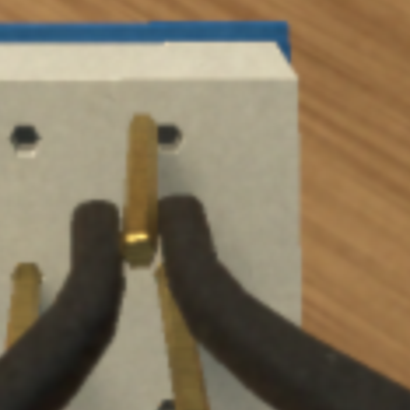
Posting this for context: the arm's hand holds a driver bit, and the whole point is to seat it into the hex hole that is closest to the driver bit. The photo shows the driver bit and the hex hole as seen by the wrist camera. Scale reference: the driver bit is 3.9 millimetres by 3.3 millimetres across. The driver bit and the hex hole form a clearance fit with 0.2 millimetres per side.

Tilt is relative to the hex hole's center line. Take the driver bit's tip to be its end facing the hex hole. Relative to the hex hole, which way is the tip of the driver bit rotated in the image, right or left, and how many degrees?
Right, 3 degrees

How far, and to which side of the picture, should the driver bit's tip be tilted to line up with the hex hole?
3° to the left

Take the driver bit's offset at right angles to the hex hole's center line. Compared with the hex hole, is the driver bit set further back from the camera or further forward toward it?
Further forward

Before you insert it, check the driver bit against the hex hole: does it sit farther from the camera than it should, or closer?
Closer

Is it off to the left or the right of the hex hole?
left

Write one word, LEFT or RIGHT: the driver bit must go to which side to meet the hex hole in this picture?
RIGHT
